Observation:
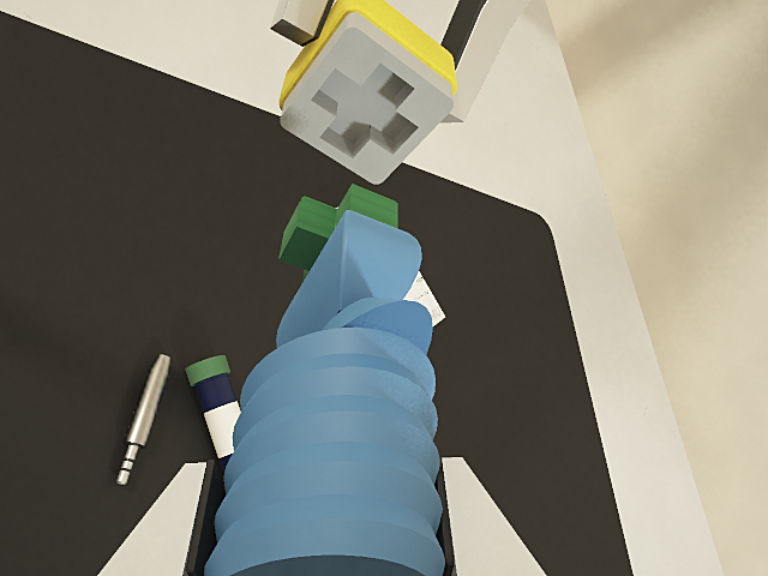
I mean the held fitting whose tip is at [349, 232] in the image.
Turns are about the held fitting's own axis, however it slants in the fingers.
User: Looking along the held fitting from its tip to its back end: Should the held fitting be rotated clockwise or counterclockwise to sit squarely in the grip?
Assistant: Clockwise
